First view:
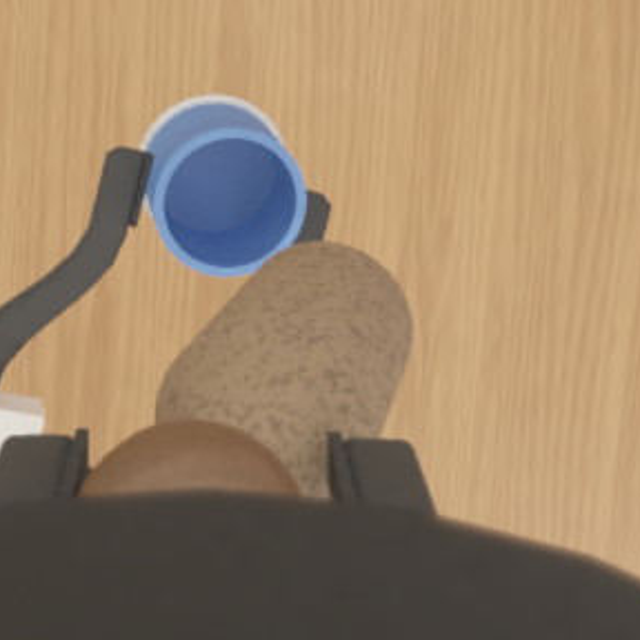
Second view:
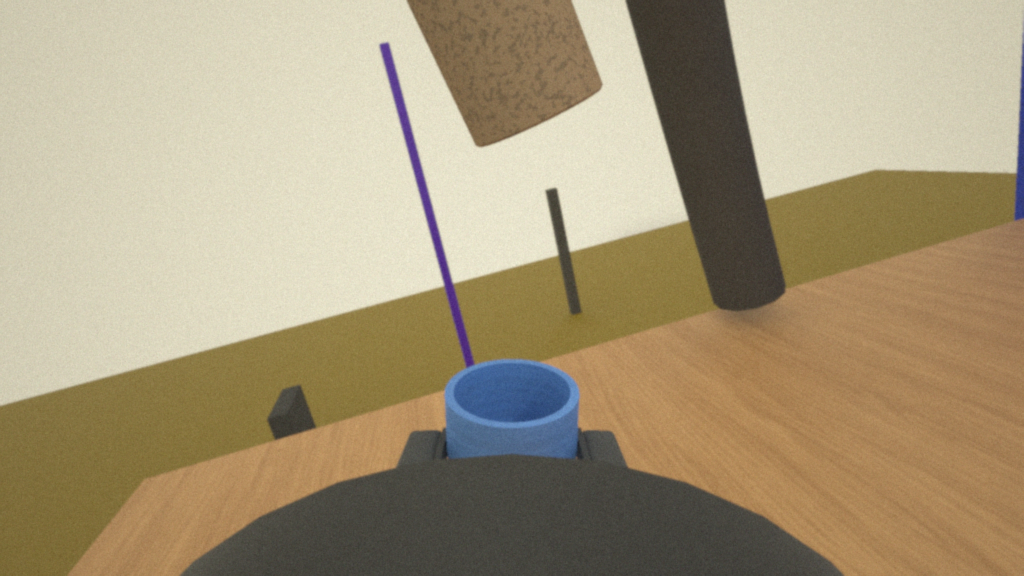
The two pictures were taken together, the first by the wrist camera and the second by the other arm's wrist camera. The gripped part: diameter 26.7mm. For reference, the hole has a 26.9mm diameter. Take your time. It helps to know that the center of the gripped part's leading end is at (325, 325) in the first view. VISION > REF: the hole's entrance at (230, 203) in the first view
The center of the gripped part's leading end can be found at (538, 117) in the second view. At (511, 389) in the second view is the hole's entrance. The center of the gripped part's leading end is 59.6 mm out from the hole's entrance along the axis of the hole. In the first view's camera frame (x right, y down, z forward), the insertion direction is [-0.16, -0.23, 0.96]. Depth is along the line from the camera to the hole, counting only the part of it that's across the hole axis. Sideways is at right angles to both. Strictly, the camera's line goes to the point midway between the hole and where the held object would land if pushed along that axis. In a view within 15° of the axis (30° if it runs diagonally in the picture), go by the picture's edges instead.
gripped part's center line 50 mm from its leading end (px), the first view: (238, 467)
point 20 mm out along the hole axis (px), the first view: (248, 235)
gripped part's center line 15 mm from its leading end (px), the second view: (505, 39)
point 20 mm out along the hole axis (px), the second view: (511, 308)
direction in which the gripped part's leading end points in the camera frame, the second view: [0.42, 0.84, 0.34]
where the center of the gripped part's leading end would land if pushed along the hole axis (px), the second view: (534, 390)
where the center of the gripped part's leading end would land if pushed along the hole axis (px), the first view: (254, 210)

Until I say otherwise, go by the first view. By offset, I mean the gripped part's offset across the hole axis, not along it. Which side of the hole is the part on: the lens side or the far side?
the far side

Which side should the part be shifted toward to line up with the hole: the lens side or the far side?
the lens side

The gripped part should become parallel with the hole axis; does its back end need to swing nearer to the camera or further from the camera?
further

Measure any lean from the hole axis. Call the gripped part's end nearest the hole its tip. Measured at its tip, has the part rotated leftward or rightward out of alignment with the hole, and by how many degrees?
Rightward, 20°

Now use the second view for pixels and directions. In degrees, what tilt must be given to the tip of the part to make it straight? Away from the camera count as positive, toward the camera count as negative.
-4°

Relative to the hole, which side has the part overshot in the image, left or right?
Right

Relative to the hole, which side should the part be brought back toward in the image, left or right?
Left
